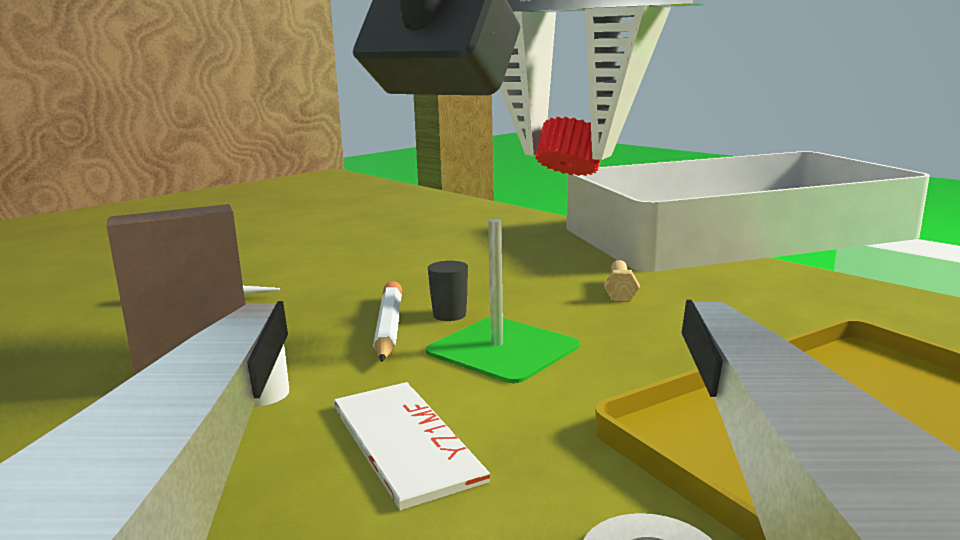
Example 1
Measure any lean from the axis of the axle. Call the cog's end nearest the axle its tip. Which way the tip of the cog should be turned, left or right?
It should be turned to the right.

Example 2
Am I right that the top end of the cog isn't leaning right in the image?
No

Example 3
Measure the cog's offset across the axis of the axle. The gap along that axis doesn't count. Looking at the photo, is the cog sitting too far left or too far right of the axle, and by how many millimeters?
Too far right, 33.8 mm

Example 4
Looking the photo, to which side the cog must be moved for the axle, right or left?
Left

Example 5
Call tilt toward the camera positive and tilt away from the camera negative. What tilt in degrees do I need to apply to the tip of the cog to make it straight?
-29°

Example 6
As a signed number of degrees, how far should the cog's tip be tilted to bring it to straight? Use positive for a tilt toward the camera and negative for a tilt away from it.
-29°

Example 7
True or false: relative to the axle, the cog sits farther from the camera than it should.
True
